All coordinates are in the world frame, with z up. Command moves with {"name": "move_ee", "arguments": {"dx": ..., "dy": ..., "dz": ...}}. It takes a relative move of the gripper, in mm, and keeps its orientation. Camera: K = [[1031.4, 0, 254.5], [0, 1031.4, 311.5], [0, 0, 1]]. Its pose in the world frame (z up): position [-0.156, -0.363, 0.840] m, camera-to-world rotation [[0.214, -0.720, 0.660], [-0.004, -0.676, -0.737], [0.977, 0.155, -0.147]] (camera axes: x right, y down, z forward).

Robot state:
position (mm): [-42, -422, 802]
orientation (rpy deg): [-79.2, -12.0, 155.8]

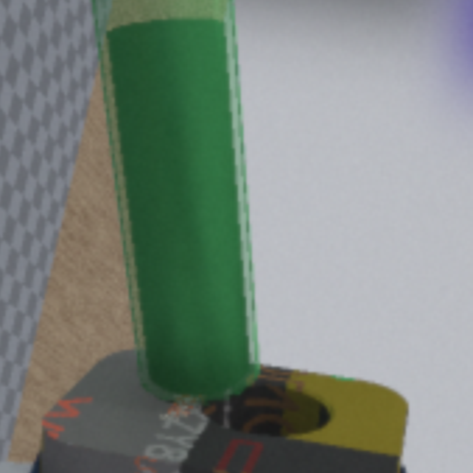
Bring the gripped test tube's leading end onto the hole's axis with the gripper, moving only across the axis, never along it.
{"name": "move_ee", "arguments": {"dx": -1, "dy": 1, "dz": 10}}
